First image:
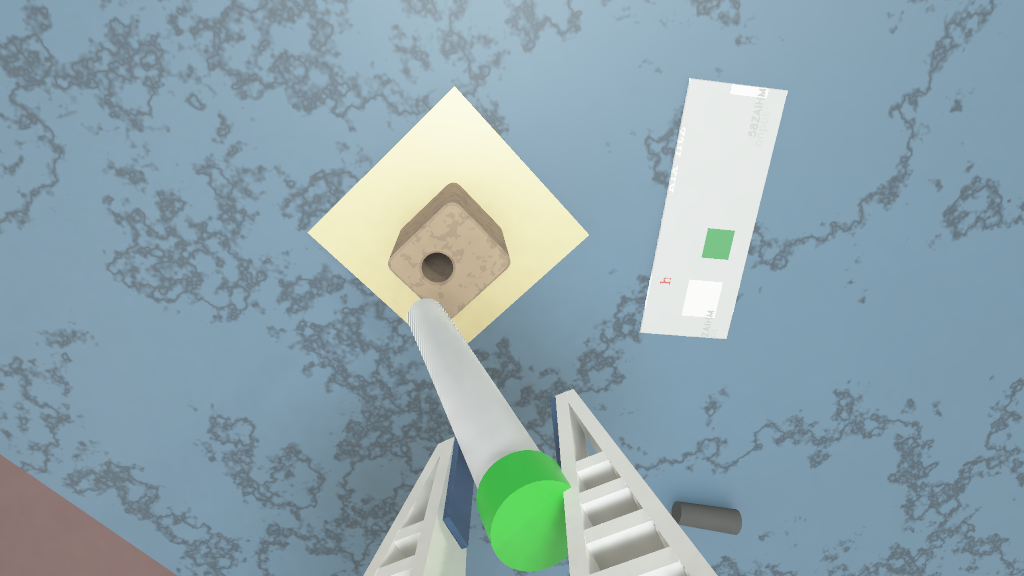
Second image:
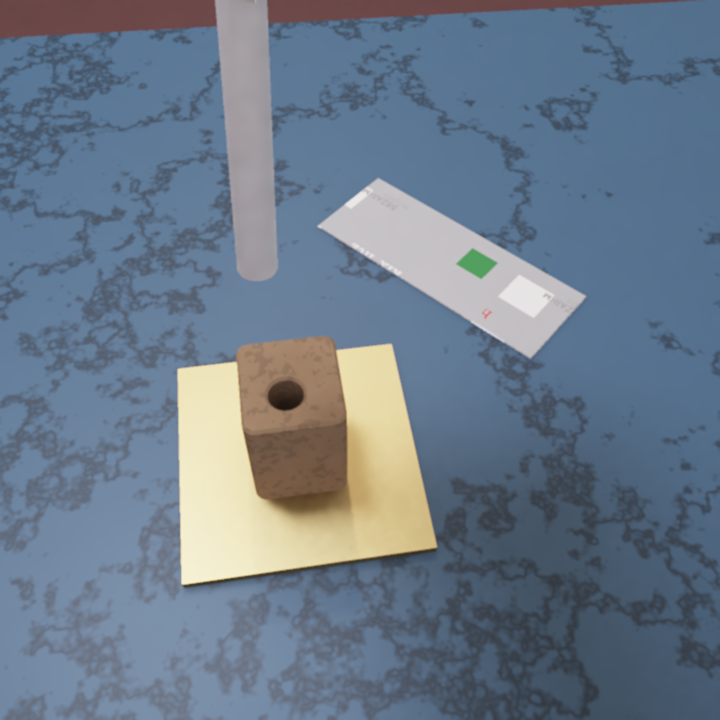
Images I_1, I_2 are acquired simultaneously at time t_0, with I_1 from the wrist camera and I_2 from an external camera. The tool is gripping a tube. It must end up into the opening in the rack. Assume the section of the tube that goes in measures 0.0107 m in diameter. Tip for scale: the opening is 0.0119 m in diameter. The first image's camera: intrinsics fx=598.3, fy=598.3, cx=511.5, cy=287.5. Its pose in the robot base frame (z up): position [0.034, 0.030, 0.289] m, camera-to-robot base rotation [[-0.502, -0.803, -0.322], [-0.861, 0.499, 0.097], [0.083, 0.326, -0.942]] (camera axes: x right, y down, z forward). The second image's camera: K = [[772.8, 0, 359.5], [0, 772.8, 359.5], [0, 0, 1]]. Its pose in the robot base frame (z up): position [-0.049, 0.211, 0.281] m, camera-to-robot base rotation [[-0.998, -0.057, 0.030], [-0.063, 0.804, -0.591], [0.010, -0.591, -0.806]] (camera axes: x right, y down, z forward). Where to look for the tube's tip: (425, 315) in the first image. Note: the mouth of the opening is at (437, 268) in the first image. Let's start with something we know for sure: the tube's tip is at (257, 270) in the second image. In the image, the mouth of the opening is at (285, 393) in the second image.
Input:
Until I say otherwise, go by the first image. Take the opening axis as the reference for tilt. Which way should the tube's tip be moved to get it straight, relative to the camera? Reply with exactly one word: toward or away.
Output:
toward

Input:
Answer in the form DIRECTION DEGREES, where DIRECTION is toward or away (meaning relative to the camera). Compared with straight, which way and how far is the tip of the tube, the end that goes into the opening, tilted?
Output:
away 8

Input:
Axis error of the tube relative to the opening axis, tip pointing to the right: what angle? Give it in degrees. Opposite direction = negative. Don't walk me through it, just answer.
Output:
-10

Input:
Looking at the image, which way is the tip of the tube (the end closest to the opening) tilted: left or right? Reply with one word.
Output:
left

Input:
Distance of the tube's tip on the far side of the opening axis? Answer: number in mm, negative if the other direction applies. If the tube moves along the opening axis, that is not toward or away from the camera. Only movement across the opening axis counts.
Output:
-3.4
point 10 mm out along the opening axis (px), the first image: (436, 276)
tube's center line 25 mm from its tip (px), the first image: (440, 342)
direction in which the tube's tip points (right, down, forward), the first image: [-0.28, -0.22, 0.94]
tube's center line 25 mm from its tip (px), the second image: (252, 186)
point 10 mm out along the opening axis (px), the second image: (283, 376)
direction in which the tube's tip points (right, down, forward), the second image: [-0.04, 0.75, 0.66]
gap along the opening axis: 57.2 mm
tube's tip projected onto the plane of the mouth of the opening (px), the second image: (274, 390)
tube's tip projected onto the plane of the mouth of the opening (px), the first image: (433, 259)
